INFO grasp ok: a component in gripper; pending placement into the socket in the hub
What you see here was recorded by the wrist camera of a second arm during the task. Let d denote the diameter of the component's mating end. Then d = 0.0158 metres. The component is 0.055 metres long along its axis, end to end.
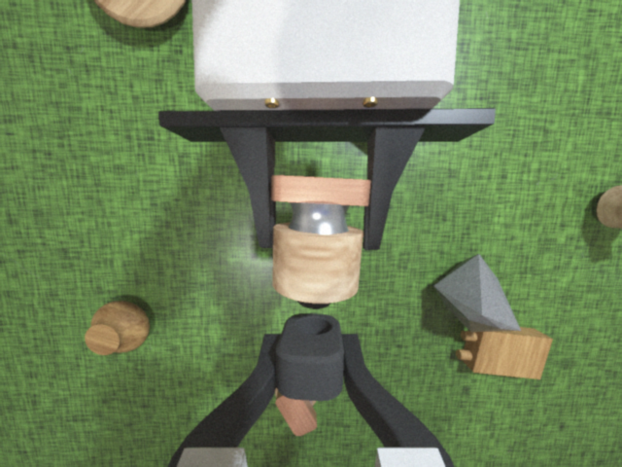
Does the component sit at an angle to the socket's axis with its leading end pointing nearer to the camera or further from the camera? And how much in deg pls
5 degrees further
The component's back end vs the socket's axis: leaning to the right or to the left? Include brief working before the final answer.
Leading end at [314, 301]
50 mm back along its center line: [320, 189]
If it were straight, that would be at [315, 190]
The difference has a component of 4.5 px to the right
At about 2.34 px/mm, that's 4.5 / 2.34 = 1.9 mm
Its back end leans asin(1.9 / 50) = 2° that way, so its leading end points to the left
Answer: Right
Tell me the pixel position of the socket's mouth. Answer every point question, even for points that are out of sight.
[313, 324]
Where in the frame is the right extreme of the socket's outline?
[331, 325]
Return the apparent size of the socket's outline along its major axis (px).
36
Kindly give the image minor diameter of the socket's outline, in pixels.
17
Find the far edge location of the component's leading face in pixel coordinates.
[314, 293]
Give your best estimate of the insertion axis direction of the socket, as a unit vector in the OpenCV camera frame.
[-0.01, 0.99, 0.10]
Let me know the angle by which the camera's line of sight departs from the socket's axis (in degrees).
63
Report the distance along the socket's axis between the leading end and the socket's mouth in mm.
11.3 mm
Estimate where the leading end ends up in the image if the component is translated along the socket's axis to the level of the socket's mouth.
[313, 324]
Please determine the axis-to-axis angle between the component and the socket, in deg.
5
